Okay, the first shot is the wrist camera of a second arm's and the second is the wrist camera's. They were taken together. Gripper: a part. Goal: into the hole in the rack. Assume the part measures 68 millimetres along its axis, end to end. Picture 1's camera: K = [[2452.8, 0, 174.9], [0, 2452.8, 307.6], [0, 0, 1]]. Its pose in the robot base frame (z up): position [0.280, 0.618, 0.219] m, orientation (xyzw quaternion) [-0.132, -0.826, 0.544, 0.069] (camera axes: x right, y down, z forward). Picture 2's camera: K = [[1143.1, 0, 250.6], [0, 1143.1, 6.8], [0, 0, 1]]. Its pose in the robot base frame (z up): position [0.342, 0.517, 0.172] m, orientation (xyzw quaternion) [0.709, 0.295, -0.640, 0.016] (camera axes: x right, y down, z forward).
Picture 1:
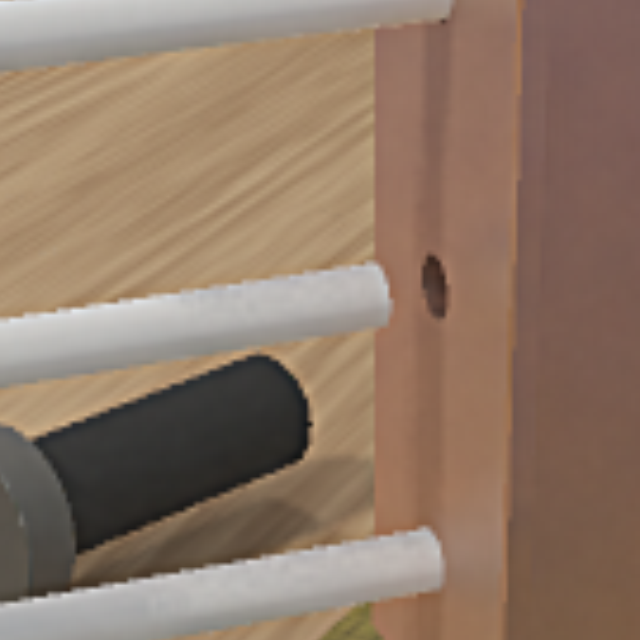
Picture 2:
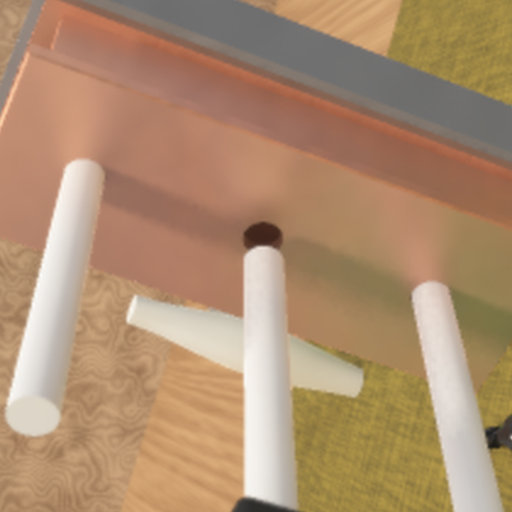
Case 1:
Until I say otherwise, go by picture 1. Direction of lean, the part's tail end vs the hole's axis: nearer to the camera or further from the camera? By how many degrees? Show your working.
Tip at [378, 295]
30 mm back along its center line: [79, 342]
If it were straight, that would be at [80, 340]
The difference has a component of 0.4 px further from the camera
At about 2.33 px/mm, that's 0.4 / 2.33 = 0.2 mm
Its tail end leans asin(0.2 / 30) = 0° that way
Answer: 0 degrees

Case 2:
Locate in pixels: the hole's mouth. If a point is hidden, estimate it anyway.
[434, 286]

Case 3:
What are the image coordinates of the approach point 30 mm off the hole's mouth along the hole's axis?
[140, 331]

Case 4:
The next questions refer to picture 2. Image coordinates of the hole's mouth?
[262, 238]

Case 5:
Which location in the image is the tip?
[263, 262]

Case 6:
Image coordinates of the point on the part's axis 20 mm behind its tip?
[266, 354]

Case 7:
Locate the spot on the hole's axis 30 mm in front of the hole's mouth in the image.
[266, 374]

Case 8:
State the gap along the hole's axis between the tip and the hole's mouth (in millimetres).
5.9

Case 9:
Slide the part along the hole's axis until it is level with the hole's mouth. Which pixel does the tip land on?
[262, 238]

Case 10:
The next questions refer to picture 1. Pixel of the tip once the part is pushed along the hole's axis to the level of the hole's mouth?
[434, 286]
